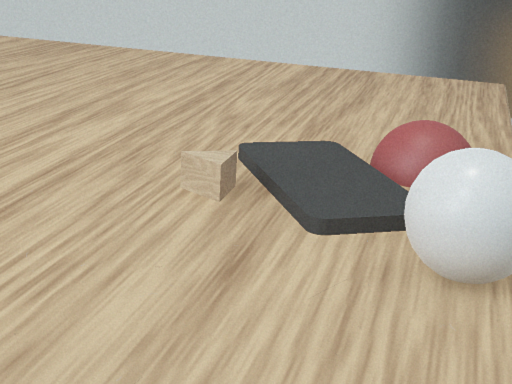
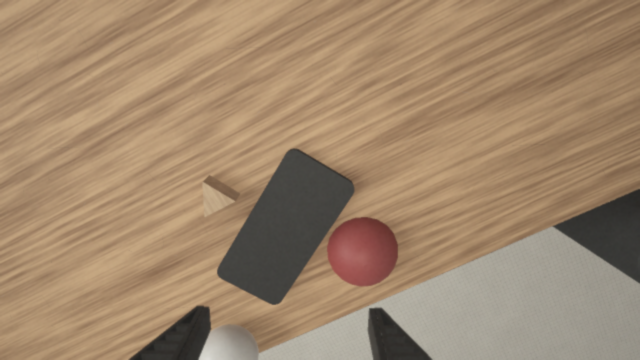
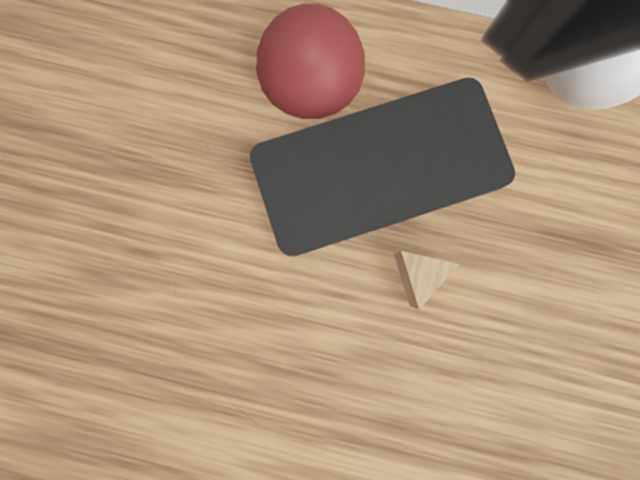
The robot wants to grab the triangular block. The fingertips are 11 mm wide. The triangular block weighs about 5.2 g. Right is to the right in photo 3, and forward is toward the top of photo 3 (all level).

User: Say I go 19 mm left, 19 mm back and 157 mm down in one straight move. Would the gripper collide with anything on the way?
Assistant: No.
